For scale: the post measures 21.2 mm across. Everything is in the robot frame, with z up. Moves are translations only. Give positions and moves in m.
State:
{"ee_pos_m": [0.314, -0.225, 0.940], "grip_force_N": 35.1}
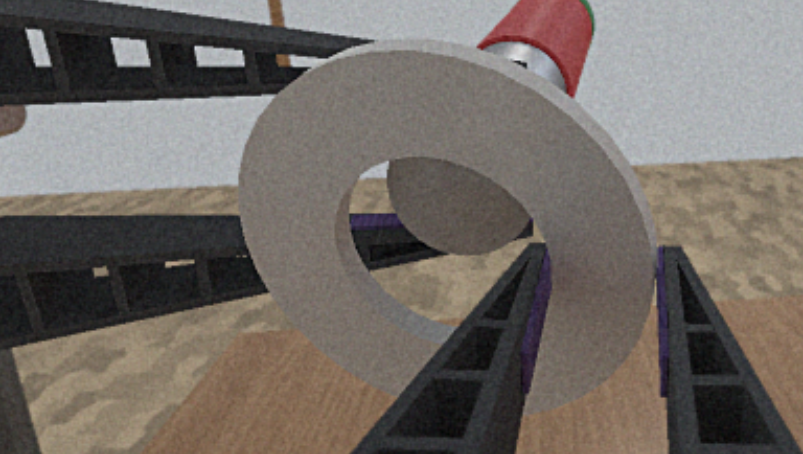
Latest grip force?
35.1 N
